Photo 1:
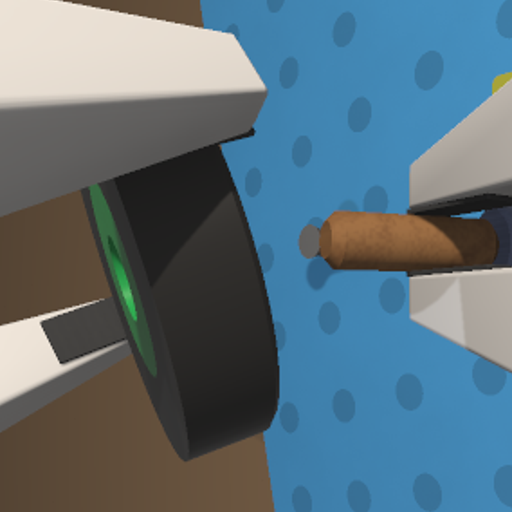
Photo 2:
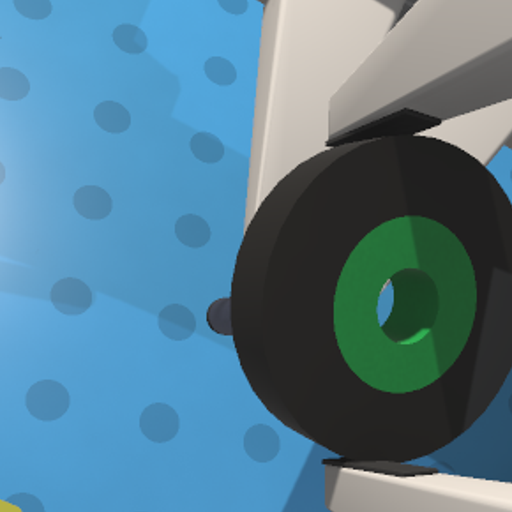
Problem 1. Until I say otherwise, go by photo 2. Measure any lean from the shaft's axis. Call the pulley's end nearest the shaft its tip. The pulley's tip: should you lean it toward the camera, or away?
away
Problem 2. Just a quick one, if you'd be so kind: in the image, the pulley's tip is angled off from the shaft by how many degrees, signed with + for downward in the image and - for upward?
-8°
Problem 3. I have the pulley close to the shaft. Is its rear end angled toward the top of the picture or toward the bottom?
Bottom
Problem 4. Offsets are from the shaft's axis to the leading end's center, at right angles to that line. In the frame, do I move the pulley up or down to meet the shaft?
down
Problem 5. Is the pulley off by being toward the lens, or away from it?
Away from the lens, 4.3 mm.
